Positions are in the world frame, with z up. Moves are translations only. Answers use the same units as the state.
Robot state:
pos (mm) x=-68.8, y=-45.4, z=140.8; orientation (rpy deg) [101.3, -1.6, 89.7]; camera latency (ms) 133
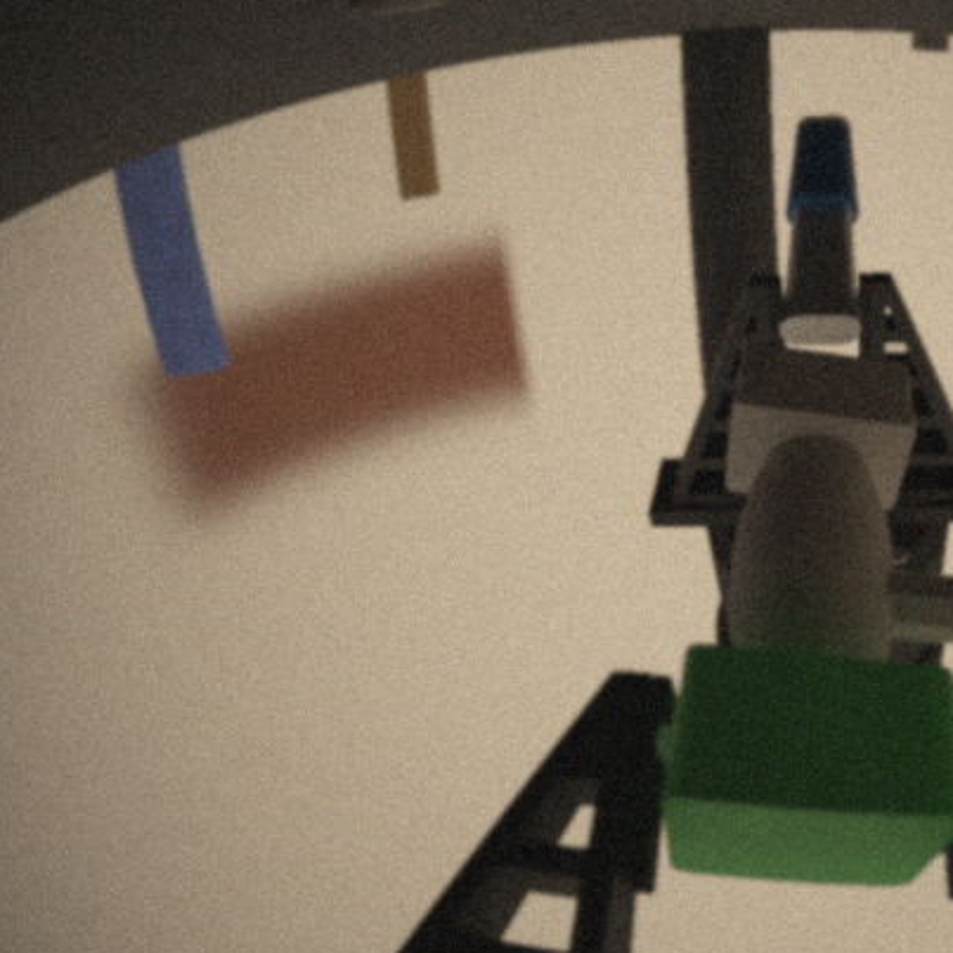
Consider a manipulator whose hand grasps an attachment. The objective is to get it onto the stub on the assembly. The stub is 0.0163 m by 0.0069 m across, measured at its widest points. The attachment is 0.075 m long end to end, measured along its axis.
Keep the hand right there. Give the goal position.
x=-68.8, y=-45.4, z=140.8
